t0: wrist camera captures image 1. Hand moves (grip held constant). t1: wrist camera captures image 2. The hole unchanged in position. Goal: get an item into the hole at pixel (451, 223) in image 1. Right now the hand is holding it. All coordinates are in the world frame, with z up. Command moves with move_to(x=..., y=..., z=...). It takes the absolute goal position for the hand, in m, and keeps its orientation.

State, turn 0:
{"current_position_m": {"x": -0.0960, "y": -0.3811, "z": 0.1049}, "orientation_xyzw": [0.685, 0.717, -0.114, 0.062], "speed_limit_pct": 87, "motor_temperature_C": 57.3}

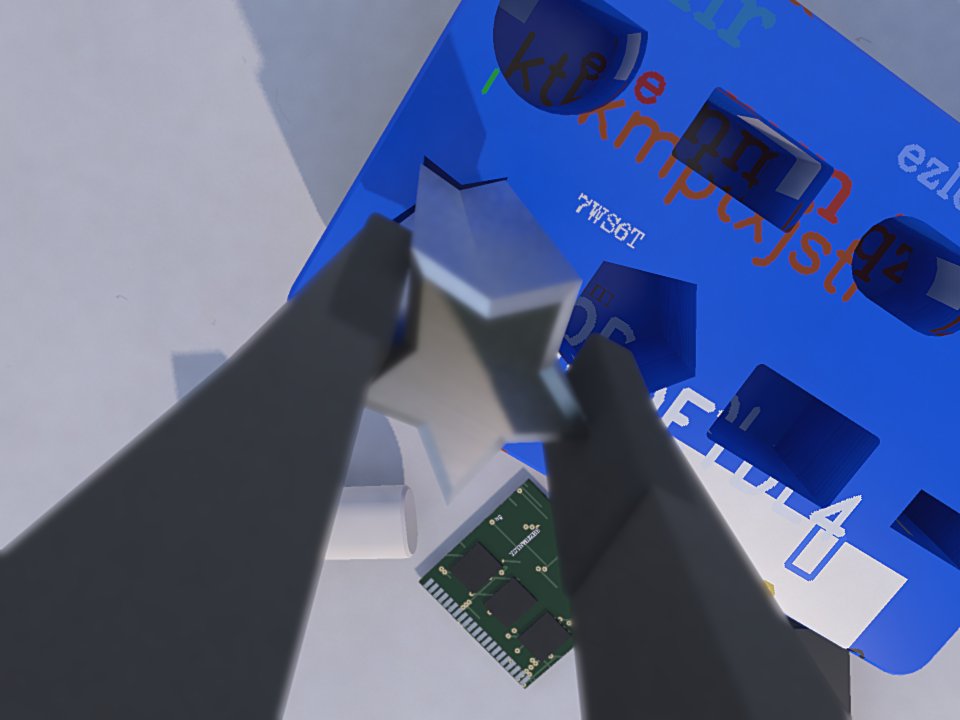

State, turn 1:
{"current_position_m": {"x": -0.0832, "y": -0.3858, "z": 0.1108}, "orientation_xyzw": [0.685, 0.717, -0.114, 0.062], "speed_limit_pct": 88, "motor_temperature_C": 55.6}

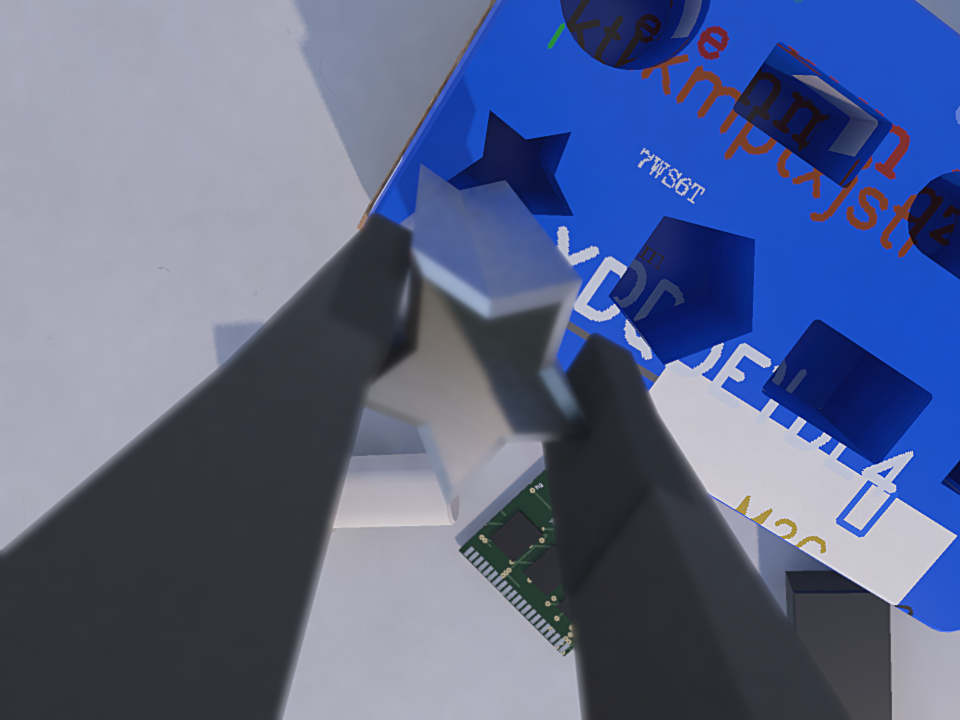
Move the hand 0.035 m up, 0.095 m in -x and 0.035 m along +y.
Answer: move_to(x=-0.1782, y=-0.3508, z=0.1458)
